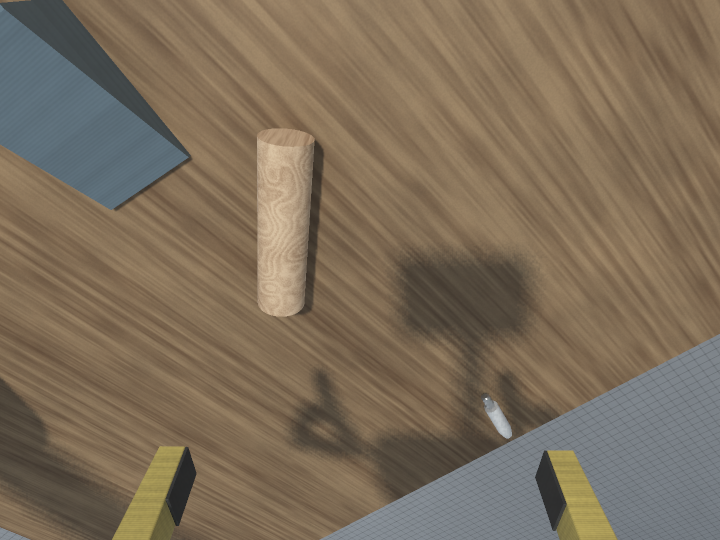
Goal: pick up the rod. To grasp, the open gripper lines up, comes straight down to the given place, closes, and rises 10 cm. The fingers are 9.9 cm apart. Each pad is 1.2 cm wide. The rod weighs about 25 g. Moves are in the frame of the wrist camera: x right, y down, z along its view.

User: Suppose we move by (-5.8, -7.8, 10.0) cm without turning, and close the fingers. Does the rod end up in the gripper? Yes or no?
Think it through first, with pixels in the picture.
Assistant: Open fingertips: (149, 223) and (346, 224)
Their height above the table: 0.3 cm
Way in: clear.
The fingers overlap it by 2.2 cm from their tips.
Width at the pads: 2.4 cm
Once gripped, the pads press on it head-on.
Weight: about 25 g
Center of mass: (283, 228), 0.2 cm horizontally from the middle of where it's gripped
The pads can hold that.
Answer: Yes

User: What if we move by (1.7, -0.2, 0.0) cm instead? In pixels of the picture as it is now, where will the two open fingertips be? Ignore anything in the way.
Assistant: (252, 452) and (599, 456)

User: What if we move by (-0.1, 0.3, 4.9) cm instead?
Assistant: (236, 416) and (489, 419)

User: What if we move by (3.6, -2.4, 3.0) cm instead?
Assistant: (325, 356) and (608, 359)

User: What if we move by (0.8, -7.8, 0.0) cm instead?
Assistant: (220, 188) and (566, 189)

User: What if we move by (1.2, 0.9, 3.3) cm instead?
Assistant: (260, 447) and (538, 450)
